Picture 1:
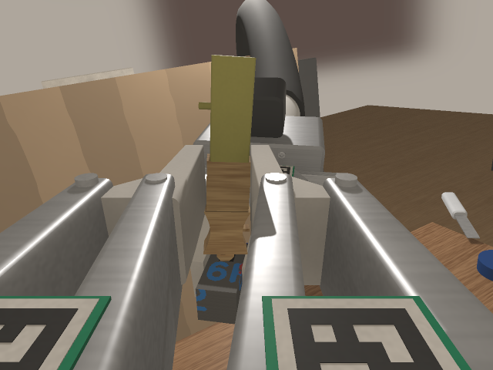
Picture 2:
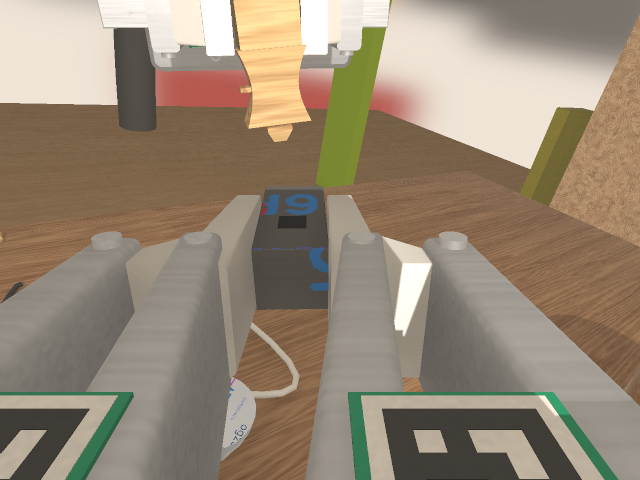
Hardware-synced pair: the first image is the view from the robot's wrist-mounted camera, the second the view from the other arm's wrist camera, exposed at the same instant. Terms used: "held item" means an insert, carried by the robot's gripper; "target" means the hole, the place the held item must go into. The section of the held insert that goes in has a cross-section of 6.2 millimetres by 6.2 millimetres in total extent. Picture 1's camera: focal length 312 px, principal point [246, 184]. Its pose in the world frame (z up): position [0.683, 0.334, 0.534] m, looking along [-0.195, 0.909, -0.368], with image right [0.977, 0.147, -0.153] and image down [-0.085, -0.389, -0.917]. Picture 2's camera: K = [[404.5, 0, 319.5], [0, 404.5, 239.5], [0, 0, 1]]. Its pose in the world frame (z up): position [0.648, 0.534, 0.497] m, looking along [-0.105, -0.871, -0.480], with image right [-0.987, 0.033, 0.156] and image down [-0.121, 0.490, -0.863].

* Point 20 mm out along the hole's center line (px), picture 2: [289, 137]
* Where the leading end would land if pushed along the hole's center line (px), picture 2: [281, 189]
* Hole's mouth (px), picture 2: [292, 221]
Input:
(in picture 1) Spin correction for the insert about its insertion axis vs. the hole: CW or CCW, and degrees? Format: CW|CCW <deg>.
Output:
CW 14.0
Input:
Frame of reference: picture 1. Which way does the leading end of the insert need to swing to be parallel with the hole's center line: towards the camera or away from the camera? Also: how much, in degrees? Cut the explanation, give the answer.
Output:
Towards, 0.6 degrees
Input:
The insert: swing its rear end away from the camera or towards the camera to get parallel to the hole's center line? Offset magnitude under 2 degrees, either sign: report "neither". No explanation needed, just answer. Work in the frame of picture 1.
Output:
neither
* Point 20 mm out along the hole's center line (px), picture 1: [226, 217]
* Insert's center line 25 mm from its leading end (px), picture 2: [267, 32]
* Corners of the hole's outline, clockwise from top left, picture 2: [279, 215], [306, 215], [306, 228], [277, 228]
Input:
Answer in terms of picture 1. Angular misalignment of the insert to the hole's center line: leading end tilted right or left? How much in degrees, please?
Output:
Left, 3.5 degrees
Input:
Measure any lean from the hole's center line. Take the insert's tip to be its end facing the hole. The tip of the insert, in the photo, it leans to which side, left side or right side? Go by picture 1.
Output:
left
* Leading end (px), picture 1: [224, 258]
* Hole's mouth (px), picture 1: [227, 256]
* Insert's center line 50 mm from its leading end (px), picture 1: [230, 126]
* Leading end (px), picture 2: [279, 139]
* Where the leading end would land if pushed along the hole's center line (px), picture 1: [225, 287]
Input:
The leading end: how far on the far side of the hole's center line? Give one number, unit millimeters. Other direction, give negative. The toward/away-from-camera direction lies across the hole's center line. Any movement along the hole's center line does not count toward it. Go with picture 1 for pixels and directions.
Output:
-20
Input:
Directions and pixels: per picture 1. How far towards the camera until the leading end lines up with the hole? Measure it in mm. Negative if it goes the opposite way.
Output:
-20
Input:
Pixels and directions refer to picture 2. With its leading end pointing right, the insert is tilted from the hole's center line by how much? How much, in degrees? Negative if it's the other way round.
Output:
3.6
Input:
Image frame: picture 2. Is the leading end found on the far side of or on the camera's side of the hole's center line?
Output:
Far side
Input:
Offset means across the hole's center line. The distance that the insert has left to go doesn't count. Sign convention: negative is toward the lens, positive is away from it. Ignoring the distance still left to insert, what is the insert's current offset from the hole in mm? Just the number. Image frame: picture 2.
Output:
20
